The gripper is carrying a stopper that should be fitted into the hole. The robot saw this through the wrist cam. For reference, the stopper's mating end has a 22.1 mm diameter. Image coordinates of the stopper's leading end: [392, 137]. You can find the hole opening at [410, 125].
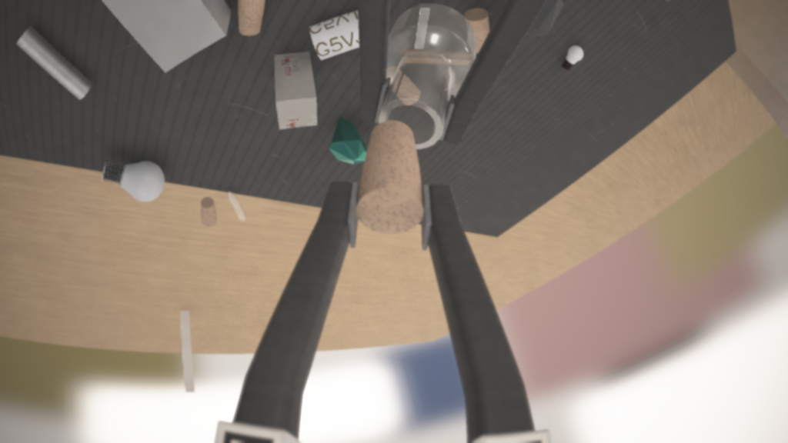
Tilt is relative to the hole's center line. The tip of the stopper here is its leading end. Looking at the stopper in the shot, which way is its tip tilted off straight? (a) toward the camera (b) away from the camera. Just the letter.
b

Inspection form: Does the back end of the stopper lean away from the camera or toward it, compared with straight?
The back end leans 8° toward the camera.

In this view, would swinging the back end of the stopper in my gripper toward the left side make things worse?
No

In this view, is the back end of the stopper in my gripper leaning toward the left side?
No

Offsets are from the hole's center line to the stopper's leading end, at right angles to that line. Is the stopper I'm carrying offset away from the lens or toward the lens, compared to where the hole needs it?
It's offset away from the lens.

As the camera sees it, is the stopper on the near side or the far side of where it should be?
the far side
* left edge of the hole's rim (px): [385, 118]
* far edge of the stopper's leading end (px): [388, 154]
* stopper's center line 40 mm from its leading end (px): [390, 204]
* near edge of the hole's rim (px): [416, 106]
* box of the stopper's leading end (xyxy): [371, 120, 413, 154]
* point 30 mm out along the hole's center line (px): [397, 174]
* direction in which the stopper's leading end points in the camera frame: [0.02, -0.75, 0.66]
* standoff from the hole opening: 9.4 mm
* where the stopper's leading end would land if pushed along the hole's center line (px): [396, 124]
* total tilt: 12°
